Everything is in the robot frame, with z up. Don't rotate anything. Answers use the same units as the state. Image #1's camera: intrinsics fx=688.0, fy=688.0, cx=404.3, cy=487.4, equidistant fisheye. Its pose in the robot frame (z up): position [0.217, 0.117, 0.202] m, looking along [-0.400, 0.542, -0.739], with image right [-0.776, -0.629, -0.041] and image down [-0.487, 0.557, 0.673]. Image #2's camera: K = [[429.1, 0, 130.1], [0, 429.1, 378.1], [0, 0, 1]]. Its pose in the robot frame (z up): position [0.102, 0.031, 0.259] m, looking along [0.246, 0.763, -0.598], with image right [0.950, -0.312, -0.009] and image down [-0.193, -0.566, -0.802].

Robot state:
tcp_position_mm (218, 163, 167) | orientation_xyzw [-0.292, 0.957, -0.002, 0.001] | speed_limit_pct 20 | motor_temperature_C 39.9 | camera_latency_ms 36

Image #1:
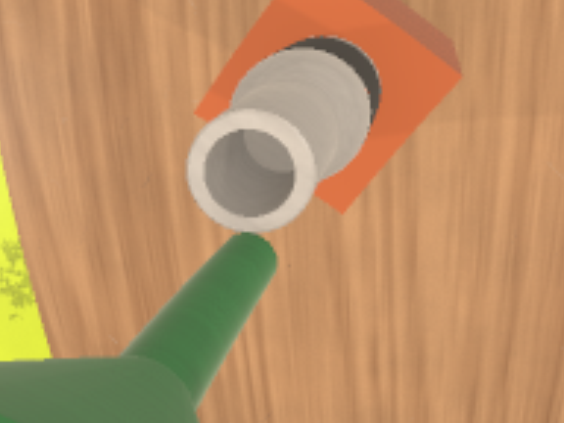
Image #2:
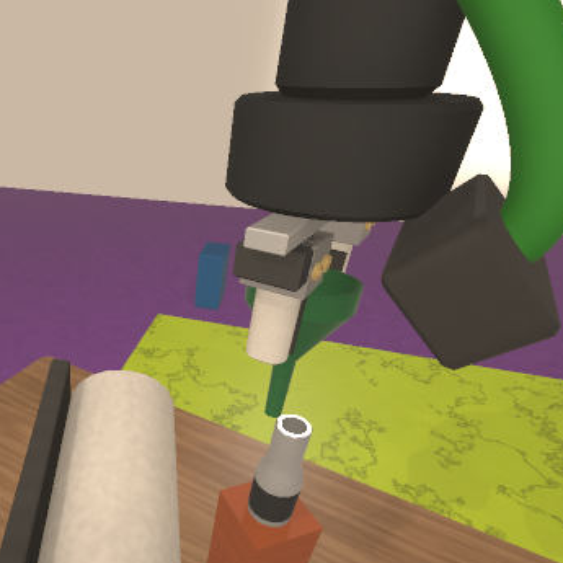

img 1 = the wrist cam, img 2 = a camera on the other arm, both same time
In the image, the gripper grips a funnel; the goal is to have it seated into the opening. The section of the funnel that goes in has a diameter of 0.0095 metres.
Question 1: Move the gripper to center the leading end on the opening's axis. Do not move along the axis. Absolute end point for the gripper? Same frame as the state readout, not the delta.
(224, 154, 167)
